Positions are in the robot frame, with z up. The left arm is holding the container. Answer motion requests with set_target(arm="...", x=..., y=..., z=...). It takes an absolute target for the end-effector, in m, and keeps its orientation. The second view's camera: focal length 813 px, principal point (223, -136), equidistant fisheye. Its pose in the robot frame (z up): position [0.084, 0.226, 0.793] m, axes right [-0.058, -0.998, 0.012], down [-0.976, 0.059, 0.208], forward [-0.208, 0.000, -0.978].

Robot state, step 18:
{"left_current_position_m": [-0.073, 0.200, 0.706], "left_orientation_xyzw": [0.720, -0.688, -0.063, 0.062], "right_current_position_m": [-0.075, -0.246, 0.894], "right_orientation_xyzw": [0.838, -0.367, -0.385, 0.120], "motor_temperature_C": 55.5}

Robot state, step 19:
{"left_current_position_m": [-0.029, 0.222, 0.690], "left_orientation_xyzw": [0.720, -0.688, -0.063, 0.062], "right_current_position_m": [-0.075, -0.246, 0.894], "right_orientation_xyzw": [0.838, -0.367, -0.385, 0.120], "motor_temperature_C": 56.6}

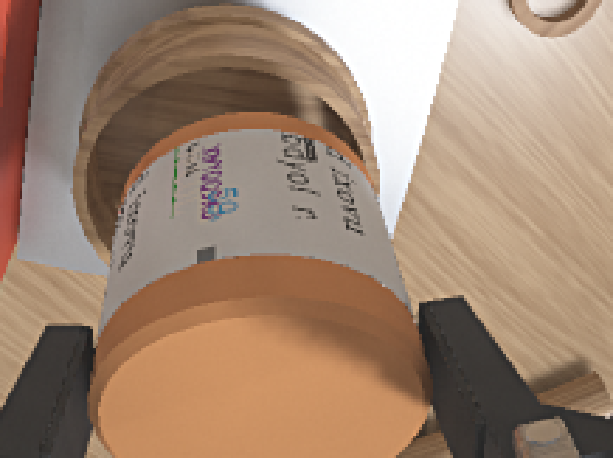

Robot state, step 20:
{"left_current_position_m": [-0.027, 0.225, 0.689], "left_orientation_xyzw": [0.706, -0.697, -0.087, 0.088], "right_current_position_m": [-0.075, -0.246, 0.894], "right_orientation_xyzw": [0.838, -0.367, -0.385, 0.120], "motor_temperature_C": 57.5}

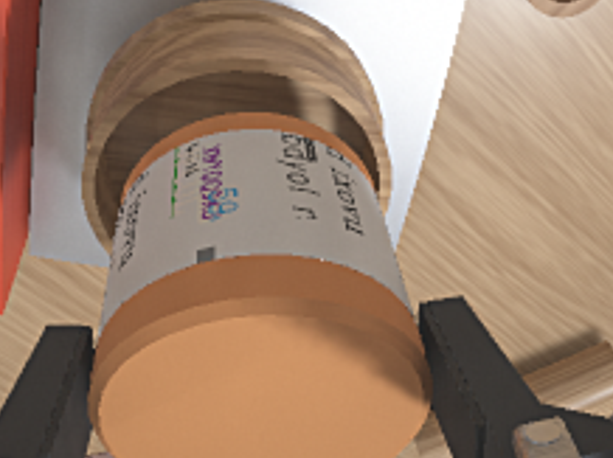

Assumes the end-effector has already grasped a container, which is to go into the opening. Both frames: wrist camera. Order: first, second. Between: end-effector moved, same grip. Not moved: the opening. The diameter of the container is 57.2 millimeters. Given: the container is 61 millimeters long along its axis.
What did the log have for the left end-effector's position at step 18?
[-0.073, 0.200, 0.706]
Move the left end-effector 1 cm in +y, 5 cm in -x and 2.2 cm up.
set_target(arm="left", x=-0.077, y=0.235, z=0.711)
